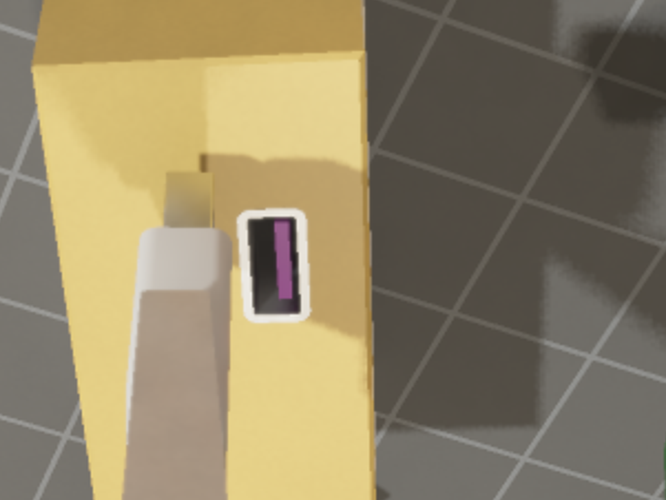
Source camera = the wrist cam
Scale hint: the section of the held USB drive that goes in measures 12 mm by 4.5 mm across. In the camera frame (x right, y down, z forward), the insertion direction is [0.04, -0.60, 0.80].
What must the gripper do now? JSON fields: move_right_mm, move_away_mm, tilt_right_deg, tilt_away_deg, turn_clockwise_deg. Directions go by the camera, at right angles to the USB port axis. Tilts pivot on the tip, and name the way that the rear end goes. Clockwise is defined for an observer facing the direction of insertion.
{"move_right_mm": 8.2, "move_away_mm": 8.7, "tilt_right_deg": 0, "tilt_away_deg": 0, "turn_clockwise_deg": -5}
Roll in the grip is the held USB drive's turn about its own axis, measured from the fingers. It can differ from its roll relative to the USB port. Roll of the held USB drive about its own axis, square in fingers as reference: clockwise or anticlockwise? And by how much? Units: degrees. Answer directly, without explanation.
0 degrees
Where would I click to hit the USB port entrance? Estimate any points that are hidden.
[274, 266]
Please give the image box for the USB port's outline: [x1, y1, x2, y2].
[246, 215, 301, 315]
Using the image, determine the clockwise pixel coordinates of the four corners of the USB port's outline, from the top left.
[246, 217], [296, 215], [301, 313], [253, 315]
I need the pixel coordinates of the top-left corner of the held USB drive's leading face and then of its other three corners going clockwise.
[166, 169], [215, 170], [213, 272], [166, 271]
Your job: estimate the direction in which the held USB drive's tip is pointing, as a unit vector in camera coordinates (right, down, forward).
[0.04, -0.60, 0.80]
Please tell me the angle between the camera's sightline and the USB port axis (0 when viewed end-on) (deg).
38 degrees
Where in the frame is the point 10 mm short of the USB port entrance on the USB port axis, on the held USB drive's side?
[274, 332]
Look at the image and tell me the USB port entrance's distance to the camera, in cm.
19.4 cm
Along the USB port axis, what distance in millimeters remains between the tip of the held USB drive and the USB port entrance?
5 mm
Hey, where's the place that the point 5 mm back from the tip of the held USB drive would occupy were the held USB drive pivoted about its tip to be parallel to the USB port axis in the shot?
[188, 255]
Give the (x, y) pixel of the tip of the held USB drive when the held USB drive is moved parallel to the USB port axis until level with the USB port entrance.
[191, 193]
